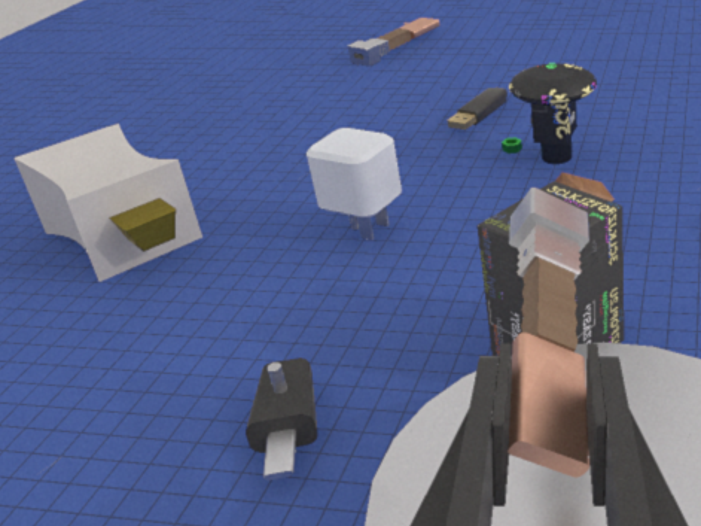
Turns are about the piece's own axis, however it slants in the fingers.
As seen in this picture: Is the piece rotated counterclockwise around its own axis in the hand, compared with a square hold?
No
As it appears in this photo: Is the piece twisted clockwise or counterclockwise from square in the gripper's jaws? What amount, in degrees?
Clockwise, 31°
